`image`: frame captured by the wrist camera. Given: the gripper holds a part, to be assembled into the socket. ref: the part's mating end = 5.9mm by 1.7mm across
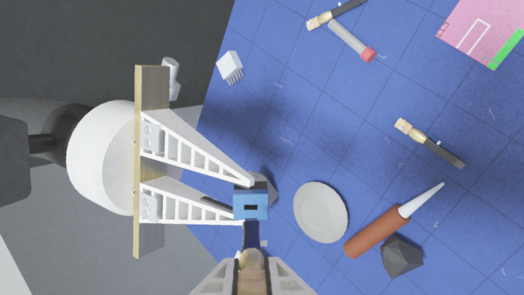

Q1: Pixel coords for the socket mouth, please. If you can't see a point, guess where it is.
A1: [250, 207]
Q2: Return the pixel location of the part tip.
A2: [251, 219]
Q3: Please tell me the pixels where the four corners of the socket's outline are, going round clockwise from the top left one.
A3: [244, 205], [257, 204], [257, 209], [244, 209]
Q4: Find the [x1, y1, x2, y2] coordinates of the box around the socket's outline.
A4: [244, 204, 257, 209]
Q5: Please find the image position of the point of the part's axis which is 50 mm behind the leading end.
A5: [251, 274]
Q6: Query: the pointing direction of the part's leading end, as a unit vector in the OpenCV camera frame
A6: [-0.03, -0.19, 0.98]
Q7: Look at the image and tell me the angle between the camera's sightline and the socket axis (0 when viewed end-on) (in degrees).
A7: 20°
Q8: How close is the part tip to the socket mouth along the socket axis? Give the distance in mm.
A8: 17 mm
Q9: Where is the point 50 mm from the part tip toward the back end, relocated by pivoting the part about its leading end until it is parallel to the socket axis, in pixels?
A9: [251, 274]
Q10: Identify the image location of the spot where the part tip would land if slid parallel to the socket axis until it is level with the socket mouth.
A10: [250, 207]
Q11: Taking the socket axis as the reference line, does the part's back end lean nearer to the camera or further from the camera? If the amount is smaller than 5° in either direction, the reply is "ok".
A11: ok
